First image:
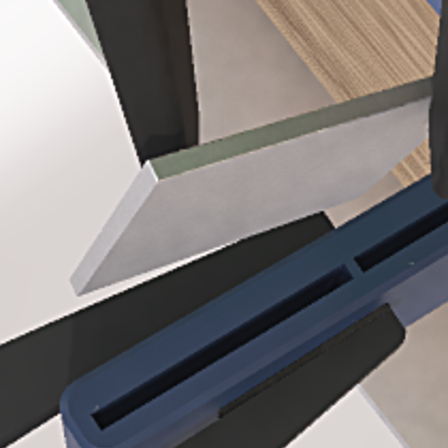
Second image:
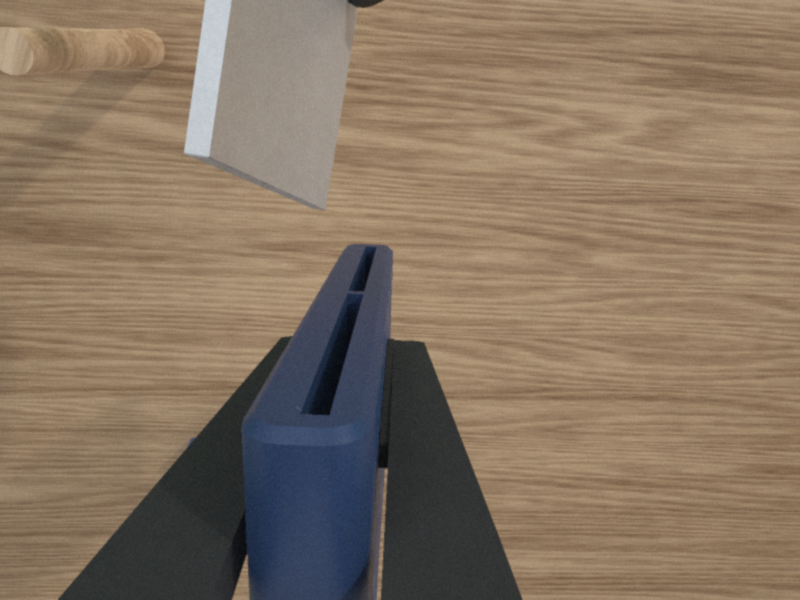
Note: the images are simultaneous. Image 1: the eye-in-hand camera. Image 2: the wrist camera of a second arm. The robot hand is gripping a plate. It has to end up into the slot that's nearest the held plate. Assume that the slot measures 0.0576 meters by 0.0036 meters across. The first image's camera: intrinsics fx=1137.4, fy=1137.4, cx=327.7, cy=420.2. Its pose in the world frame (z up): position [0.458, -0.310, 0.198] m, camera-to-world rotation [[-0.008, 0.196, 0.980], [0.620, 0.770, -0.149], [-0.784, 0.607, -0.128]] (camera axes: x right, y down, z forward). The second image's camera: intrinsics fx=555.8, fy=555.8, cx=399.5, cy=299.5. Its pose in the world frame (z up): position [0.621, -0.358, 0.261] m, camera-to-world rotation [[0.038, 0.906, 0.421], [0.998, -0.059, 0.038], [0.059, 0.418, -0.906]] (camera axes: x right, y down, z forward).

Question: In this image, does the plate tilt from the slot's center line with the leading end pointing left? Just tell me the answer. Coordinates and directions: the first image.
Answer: yes
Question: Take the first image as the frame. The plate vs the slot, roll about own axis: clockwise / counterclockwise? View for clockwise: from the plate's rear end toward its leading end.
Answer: clockwise
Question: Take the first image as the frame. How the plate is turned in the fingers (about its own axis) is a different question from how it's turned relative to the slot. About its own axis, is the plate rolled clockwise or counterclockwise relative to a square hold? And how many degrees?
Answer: counterclockwise, 27°
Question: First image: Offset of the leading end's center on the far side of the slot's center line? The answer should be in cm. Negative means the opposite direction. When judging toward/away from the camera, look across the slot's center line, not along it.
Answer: 1.07
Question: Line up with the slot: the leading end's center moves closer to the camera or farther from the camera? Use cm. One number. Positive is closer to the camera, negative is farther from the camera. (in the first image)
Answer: 1.07
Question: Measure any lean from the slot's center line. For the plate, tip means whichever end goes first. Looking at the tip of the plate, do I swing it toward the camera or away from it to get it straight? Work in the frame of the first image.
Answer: Away
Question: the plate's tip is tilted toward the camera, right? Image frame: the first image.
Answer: yes
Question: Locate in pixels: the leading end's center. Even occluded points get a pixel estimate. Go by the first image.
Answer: (223, 236)
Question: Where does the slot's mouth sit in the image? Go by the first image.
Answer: (227, 344)
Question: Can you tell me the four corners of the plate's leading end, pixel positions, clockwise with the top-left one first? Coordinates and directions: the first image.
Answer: (68, 280), (352, 182), (359, 198), (76, 297)
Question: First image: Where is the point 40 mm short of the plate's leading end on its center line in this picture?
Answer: (318, 134)
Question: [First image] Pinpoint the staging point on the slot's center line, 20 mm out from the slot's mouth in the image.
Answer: (238, 310)
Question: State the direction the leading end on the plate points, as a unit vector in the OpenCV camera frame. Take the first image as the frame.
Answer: [-0.41, 0.21, 0.89]
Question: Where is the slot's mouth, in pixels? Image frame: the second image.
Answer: (341, 336)
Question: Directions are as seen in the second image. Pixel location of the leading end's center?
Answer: (276, 191)
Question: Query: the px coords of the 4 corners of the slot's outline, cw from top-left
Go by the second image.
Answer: (347, 293), (363, 294), (329, 415), (299, 414)
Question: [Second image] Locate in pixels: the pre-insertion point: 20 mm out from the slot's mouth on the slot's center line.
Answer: (341, 220)
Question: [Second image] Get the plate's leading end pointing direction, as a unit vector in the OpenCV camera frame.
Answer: [-0.17, 0.98, 0.07]
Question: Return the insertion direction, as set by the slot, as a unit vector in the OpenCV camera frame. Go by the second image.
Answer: [-0.04, 0.96, 0.27]
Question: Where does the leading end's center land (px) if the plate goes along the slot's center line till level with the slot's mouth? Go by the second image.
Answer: (279, 326)
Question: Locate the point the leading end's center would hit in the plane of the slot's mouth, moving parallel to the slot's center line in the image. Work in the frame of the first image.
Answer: (211, 283)
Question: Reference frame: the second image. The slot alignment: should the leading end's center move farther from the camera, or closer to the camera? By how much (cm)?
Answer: closer, 0.60 cm
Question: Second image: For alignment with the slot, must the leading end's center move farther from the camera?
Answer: no
